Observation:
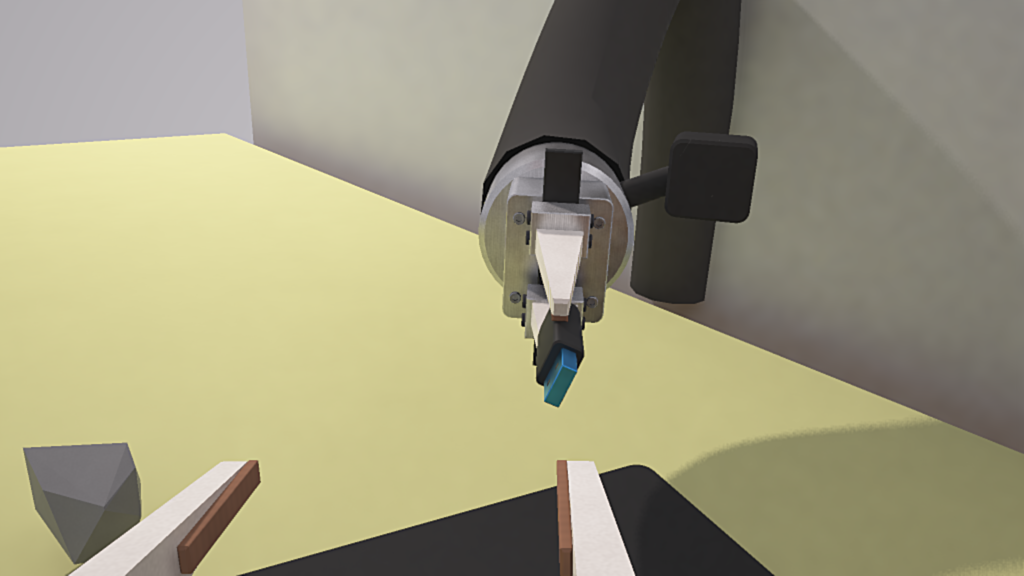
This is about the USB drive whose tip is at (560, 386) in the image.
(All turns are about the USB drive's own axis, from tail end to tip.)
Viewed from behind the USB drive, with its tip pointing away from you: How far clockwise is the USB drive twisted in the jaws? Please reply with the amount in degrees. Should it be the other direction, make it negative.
-21.0
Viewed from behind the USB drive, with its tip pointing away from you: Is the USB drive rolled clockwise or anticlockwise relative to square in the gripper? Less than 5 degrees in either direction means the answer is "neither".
Anticlockwise
